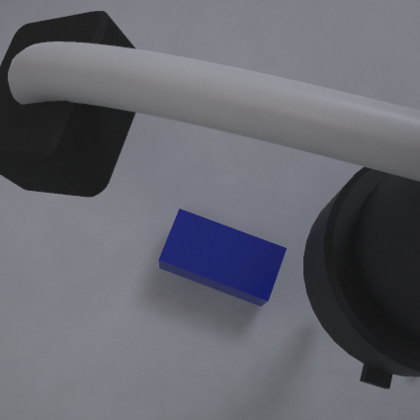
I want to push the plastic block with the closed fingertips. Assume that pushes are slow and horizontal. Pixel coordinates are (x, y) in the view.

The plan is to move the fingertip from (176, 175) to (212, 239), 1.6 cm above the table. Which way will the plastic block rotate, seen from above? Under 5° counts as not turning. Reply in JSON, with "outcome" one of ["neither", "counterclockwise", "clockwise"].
{"outcome": "counterclockwise"}
